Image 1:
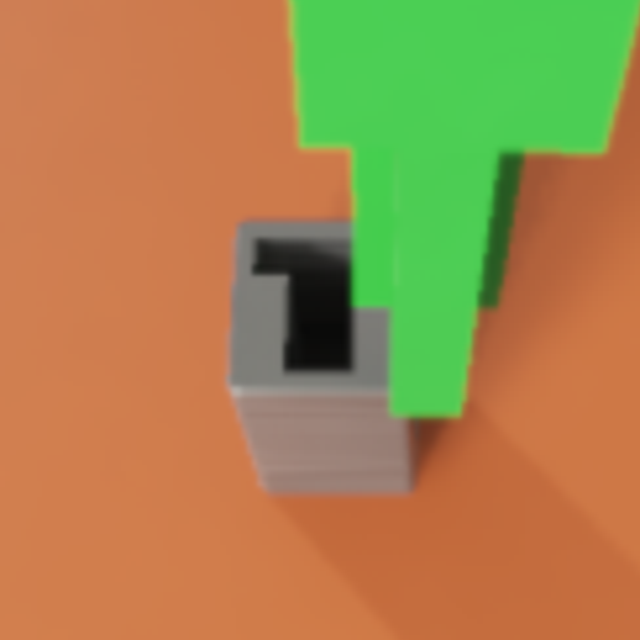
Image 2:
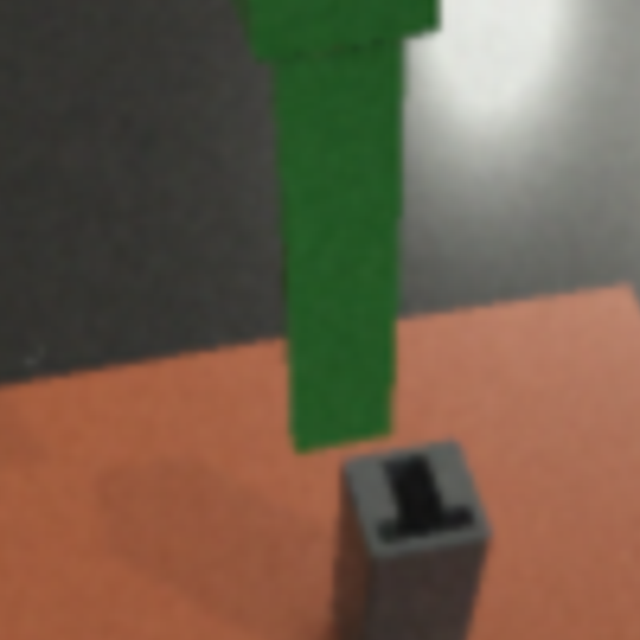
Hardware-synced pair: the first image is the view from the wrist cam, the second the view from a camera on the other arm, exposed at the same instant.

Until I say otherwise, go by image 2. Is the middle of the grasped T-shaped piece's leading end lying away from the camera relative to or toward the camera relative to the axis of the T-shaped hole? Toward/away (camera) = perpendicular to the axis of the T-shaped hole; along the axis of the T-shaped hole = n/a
away
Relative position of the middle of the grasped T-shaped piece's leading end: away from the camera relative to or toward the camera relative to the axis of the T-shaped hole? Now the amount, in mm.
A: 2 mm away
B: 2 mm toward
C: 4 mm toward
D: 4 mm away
D
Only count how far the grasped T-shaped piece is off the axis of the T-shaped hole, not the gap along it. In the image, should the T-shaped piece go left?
No
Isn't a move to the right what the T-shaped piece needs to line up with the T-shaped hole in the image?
Yes
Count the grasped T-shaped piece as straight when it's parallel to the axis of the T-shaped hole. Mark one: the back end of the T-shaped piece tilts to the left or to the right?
left
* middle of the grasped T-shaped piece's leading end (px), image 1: [426, 342]
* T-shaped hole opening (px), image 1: [320, 303]
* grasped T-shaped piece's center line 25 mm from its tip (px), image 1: [434, 242]
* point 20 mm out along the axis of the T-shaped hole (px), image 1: [307, 228]
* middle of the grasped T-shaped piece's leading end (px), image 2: [332, 407]
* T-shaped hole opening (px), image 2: [416, 495]
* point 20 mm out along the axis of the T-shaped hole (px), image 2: [429, 400]
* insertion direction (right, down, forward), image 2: [0.08, 0.58, 0.81]
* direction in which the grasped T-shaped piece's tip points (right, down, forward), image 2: [0.12, 0.57, 0.81]
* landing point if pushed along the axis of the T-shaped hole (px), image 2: [328, 464]
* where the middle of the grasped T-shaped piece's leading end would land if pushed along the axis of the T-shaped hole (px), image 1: [428, 383]
